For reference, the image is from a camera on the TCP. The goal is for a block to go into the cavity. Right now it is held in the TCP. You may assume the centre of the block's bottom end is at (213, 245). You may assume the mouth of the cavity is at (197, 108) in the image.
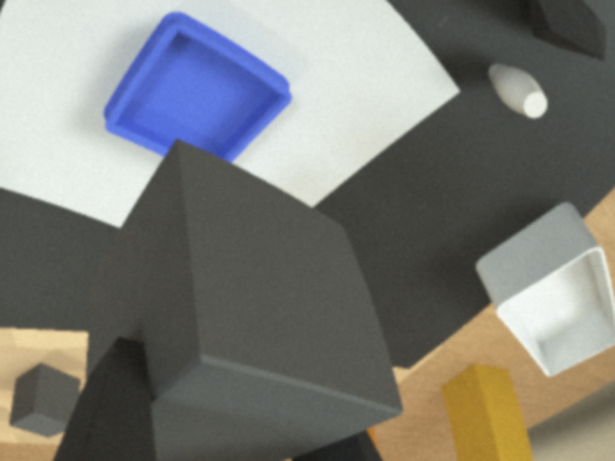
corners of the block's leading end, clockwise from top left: (177, 139), (338, 225), (233, 314), (95, 274)
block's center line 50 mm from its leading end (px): (236, 425)
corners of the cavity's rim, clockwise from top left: (177, 32), (282, 98), (211, 173), (114, 126)
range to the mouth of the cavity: 18.3 cm
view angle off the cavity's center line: 24.7°
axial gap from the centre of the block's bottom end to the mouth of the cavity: 87.2 mm
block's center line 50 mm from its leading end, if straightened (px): (229, 424)
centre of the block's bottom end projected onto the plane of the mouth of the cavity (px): (194, 108)

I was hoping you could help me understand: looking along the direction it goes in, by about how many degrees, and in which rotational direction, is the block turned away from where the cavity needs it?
3.5° counterclockwise

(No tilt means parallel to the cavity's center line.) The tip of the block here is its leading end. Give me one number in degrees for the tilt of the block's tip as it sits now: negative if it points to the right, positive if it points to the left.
+1.6°

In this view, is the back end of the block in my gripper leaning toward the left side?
No
